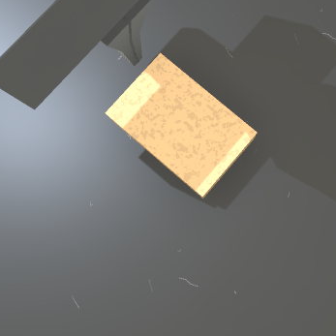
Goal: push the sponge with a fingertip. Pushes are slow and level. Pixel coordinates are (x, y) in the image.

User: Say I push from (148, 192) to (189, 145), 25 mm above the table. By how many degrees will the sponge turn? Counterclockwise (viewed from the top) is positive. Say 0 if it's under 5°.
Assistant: 14
